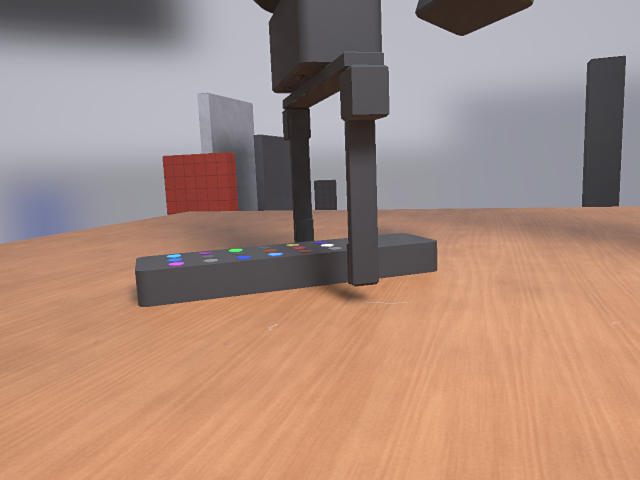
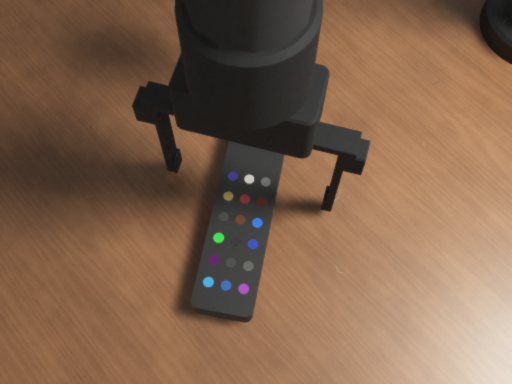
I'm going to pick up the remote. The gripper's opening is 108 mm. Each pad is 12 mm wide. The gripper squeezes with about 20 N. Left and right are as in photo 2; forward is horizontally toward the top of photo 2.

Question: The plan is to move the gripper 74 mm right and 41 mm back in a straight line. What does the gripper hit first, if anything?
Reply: The remote
